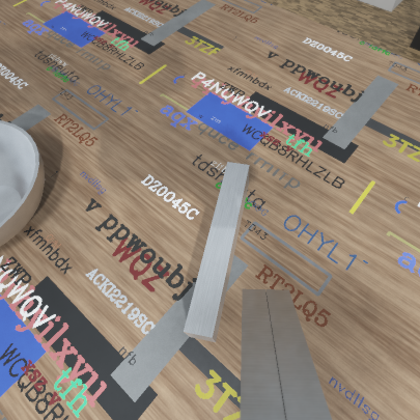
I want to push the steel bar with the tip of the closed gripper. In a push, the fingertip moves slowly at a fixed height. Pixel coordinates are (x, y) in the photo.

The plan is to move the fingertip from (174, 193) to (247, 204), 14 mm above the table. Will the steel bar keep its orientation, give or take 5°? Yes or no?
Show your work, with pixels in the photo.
In the photo, it goes mostly right.
The center of mass is at (222, 244).
The push's line passes above the center of mass.
Pushing right, above the center of mass, turns it clockwise.
Answer: No
